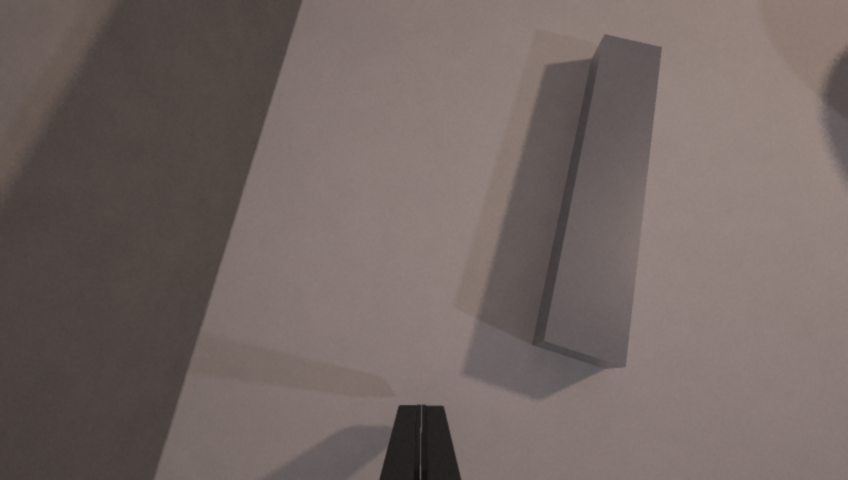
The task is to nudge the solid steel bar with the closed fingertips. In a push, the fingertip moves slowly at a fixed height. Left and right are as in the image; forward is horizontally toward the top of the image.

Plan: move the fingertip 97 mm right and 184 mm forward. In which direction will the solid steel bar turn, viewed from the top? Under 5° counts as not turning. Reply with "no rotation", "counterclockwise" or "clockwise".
no rotation

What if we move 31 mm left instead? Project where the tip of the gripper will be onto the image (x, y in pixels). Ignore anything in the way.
(339, 411)

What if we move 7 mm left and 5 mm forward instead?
(402, 397)
